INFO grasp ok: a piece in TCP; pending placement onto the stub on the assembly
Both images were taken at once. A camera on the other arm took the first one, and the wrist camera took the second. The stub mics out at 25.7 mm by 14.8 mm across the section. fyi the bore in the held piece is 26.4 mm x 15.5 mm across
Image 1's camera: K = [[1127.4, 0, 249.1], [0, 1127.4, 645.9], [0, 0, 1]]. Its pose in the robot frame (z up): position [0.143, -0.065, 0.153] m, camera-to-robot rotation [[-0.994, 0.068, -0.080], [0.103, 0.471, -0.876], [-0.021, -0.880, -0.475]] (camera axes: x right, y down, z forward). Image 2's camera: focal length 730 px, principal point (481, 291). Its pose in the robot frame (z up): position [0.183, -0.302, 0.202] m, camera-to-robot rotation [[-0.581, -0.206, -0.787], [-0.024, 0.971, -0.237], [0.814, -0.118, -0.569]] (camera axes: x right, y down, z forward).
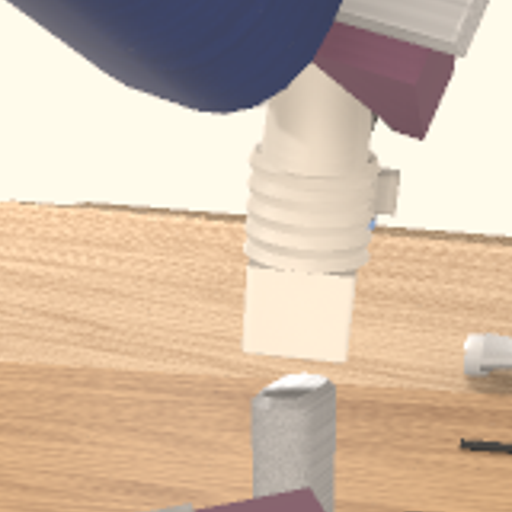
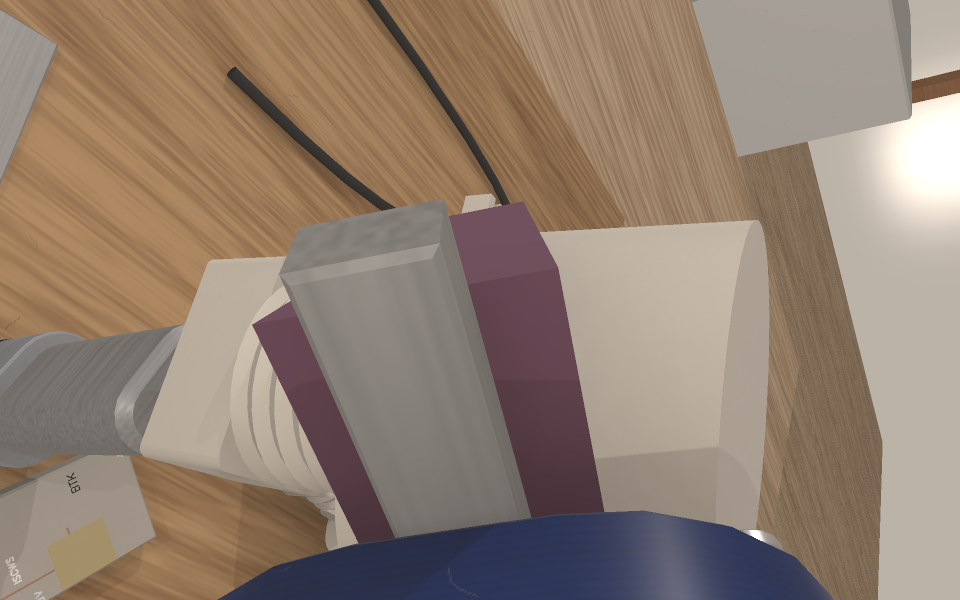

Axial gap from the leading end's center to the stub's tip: 11.0 mm
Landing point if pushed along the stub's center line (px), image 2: (189, 375)
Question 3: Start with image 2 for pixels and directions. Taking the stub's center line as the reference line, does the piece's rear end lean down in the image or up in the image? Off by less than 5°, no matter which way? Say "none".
Down
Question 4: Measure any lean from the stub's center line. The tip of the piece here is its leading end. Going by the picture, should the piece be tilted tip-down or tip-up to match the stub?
tip-down
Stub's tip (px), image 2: (181, 387)
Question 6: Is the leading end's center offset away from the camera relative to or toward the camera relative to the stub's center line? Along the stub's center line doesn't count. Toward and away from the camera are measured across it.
Away
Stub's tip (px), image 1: (294, 385)
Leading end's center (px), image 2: (227, 372)
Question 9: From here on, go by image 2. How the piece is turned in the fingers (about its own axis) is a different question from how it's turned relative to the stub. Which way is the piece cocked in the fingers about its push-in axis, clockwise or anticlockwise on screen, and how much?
anticlockwise, 31.1°
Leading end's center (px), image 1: (298, 334)
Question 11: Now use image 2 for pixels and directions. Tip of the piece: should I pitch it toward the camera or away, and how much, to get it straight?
Away, 3.6°
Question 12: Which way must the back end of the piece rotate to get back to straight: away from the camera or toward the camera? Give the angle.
Toward the camera, 3.6°
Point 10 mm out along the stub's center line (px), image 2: (215, 384)
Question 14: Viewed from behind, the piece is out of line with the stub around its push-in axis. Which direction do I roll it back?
Clockwise
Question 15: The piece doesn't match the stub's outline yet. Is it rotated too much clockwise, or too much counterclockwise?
It's rotated too much counterclockwise.
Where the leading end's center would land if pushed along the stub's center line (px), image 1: (298, 382)
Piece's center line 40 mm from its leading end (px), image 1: (316, 140)
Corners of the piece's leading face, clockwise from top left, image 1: (255, 307), (350, 317), (346, 364), (240, 353)
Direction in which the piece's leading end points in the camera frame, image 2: [-0.85, 0.01, 0.52]
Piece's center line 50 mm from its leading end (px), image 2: (475, 391)
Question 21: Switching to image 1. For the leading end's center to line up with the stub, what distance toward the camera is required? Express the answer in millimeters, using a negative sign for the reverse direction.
2.3
